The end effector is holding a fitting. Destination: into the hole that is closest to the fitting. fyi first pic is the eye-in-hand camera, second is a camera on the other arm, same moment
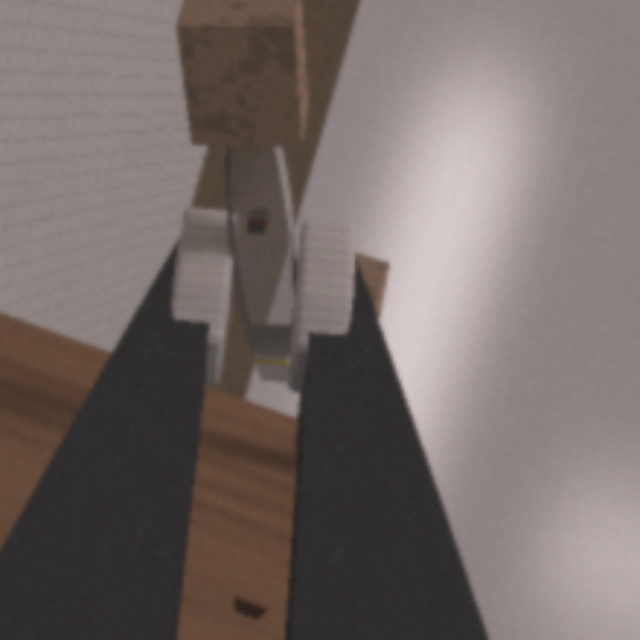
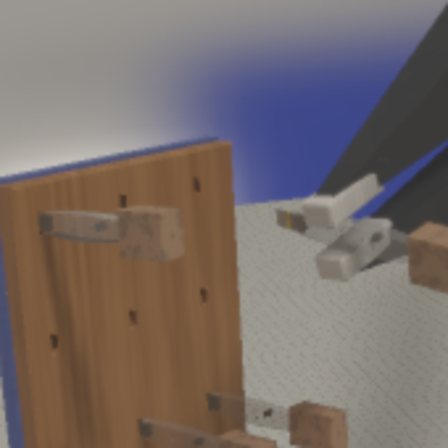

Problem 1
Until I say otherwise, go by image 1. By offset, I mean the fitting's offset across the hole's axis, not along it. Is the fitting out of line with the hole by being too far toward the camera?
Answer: No
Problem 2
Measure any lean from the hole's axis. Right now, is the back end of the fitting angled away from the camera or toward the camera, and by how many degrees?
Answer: Away from the camera, 3 degrees
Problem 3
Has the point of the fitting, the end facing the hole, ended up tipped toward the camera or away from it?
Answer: Toward the camera
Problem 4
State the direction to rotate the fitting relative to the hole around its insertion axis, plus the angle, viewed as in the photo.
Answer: clockwise, 15°
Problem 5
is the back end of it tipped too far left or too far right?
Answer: left
